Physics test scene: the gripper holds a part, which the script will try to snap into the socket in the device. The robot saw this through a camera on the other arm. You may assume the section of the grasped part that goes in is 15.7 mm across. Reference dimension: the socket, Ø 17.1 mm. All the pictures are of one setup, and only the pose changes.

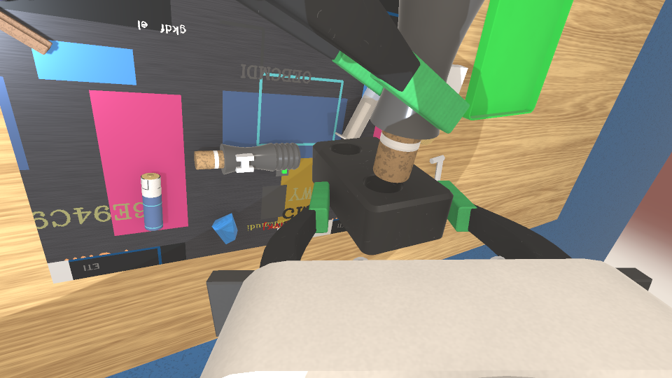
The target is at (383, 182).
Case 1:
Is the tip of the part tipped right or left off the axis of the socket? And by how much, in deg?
6° left
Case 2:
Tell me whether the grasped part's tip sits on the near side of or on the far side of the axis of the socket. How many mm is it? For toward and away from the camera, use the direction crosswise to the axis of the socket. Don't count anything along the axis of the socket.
3.6 mm to the near side

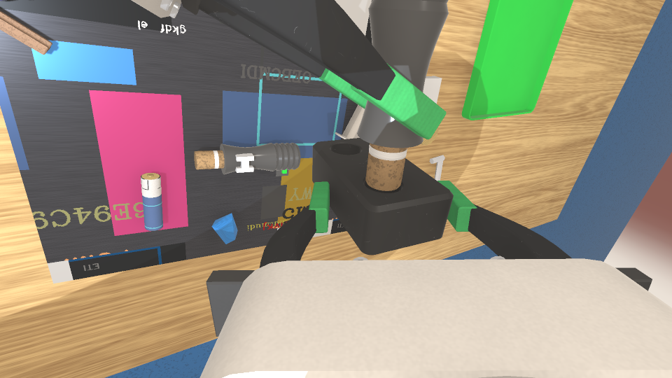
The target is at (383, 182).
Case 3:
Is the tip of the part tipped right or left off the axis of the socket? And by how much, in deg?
0°
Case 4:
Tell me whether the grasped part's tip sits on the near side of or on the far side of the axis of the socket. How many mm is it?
0.0 mm

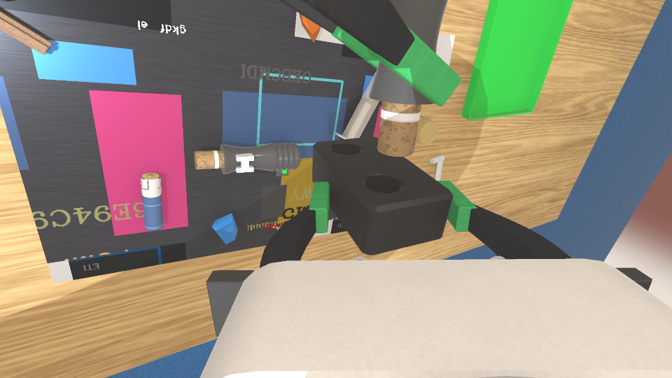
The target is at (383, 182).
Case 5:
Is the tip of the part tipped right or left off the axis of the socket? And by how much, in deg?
1° right
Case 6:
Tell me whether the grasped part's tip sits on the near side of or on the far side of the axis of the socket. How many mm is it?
3.3 mm to the far side

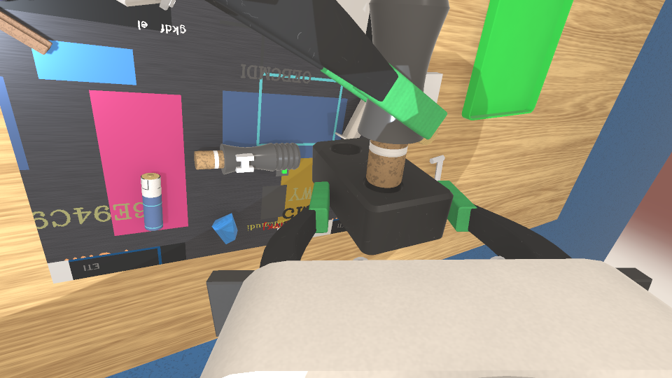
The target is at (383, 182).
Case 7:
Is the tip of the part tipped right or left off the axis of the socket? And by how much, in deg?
0°
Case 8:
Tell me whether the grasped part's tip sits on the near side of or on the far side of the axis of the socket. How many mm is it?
0.0 mm

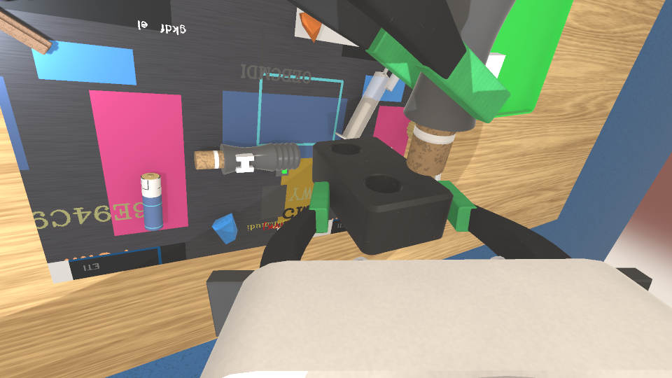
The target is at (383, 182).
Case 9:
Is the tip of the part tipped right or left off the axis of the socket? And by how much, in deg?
3° left

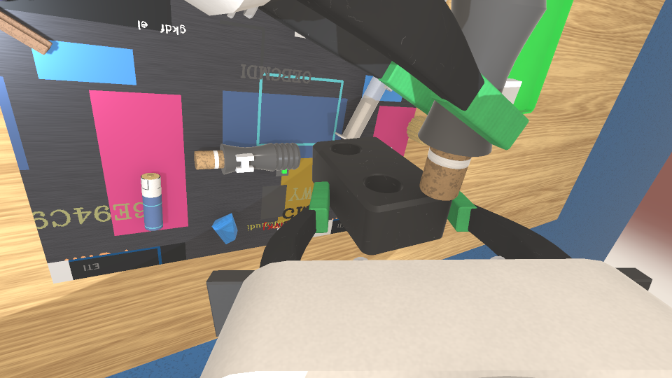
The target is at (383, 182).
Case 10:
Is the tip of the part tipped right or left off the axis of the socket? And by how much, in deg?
3° left
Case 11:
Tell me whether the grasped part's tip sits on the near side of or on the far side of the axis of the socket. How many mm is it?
4.4 mm to the near side

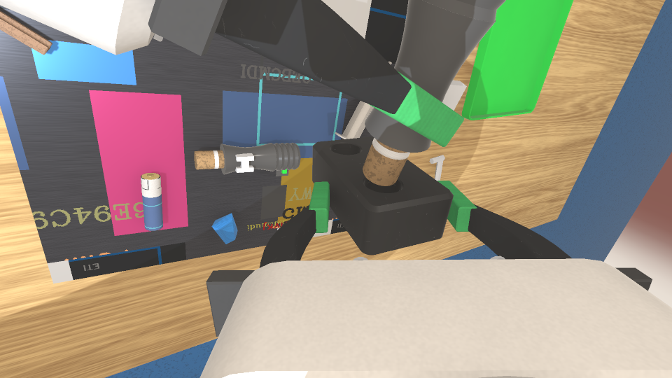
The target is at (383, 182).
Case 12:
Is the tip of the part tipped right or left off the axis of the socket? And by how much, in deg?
13° left
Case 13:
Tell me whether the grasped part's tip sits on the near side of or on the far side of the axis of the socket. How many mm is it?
1.4 mm to the near side

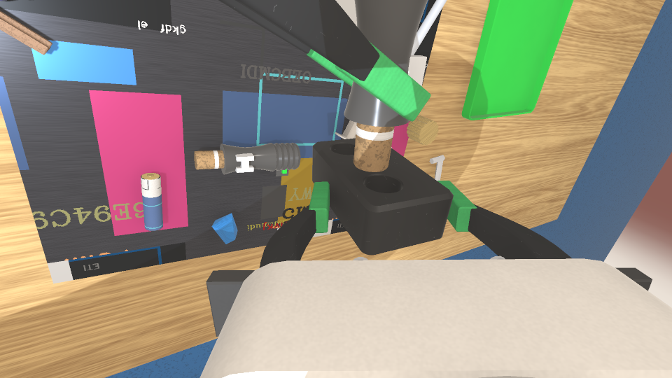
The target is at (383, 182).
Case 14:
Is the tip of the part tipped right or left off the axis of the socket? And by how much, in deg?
0°
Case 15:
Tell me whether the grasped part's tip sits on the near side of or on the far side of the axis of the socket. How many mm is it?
3.2 mm to the far side
